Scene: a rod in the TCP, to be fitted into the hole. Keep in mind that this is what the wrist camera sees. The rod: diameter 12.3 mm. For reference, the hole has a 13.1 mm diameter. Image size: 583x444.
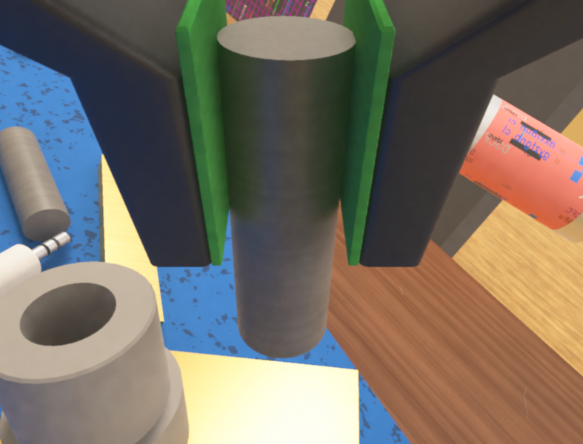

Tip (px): (281, 321)
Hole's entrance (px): (69, 311)
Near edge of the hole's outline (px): (65, 344)
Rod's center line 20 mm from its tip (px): (283, 204)
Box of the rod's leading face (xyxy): [237, 288, 326, 358]
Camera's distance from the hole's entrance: 7.8 cm
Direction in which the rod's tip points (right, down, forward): [-0.02, 0.78, 0.62]
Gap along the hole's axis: 1.8 mm
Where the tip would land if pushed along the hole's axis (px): (281, 330)
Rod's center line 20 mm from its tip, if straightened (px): (284, 195)
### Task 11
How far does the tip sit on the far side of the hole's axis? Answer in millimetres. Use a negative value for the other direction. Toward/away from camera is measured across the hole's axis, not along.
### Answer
-12.1
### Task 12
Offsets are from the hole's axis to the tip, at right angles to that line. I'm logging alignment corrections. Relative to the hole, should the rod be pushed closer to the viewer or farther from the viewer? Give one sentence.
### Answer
It should be pushed farther from the viewer.
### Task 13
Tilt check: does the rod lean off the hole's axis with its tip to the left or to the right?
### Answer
Right
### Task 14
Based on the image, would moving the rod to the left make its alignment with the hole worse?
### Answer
No
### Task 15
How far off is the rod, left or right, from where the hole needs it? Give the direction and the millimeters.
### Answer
28.7 mm right
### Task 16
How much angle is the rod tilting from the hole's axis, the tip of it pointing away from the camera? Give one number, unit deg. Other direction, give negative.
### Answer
+5.0
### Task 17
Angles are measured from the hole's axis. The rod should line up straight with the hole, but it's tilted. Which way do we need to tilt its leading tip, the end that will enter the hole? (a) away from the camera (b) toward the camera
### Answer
b
